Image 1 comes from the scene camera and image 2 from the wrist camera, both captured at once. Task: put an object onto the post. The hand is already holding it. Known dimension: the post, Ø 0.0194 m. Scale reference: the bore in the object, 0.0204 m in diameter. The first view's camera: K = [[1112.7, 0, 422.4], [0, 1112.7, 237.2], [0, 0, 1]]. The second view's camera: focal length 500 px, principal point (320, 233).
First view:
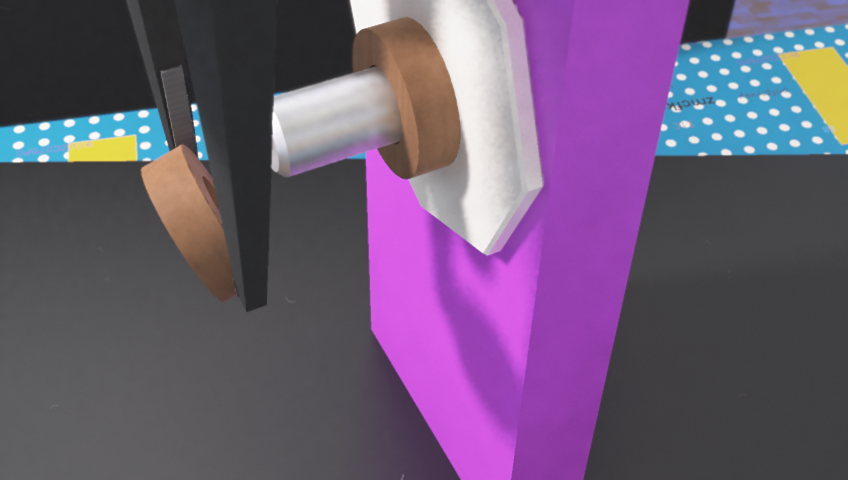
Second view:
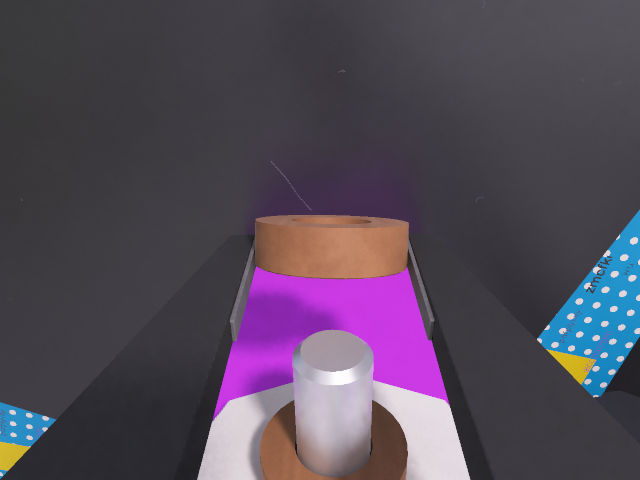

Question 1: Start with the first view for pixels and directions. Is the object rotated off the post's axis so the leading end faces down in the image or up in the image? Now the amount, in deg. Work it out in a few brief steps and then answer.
Leading end at (224, 211)
10 mm back along its center line: (189, 232)
If it were straight, that would be at (185, 224)
The difference has a component of 9.0 px down in the image
At about 4.08 px/mm, that's 9.0 / 4.08 = 2.2 mm
Its rear end leans asin(2.2 / 10) = 13° that way, so its leading end points up in the image
Answer: 13° up
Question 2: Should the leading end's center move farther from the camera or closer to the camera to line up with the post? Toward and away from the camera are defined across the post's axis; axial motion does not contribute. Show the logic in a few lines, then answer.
The first view: leading end at (224, 211), post at (266, 141)
The second view: leading end at (330, 264), post at (332, 349)
Let g be the gap along the axis, d the offset away from the first view's camera, and s the offset downward in the first view
s ≈ 13.1 mm
In the first view it looks 15.2 mm out along the axis: 0.98 g + 0.22 d - 0.01 s = 15.2
In the second view it looks -0.4 mm across the axis (right is positive): 0.72 d - 0.69 s = -0.4
Solving: g = 13.0 mm, d = 12.0 mm
Answer: Closer
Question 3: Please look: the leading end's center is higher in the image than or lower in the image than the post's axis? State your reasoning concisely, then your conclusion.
Leading end at (224, 211), post at (266, 141)
Gap along the axis ≈ 12.9 mm
Pushed straight on, it lands at (273, 195)
Its miss has a component of 53.9 px down in the image
Scale that way ≈ 4.1 px/mm
Offset = 53.9 / 4.1 = 13.1 mm
Answer: Lower
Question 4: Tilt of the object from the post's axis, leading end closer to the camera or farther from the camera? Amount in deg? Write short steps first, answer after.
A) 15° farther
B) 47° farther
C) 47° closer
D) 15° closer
If it were straight, the object would be seen about 81° from end-on
It's seen about 96° from end-on
Its rear end leans 96 - 81 = 15° farther from the camera, so its leading end points closer to the camera
Answer: D
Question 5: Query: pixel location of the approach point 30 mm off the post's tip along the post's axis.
(144, 178)
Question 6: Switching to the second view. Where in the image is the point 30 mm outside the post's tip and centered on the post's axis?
(332, 235)
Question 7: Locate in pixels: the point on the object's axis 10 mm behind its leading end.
(331, 225)
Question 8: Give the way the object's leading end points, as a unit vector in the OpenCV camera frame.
[-0.02, 0.99, 0.11]
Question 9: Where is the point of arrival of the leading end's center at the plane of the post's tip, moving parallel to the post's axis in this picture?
(331, 306)
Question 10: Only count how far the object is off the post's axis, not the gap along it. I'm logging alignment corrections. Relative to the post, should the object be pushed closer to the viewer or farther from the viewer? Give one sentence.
It should be pushed closer to the viewer.
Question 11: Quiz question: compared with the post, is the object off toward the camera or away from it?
Away from it
